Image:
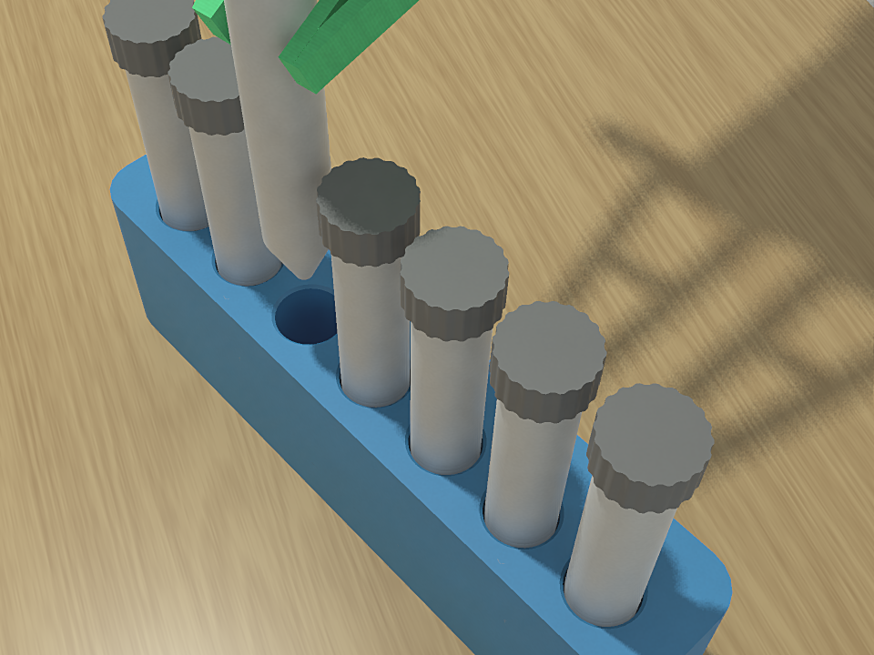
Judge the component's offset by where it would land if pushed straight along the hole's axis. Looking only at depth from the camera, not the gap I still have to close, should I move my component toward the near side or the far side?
Toward the far side.
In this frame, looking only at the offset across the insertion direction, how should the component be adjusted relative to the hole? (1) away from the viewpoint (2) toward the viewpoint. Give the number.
1
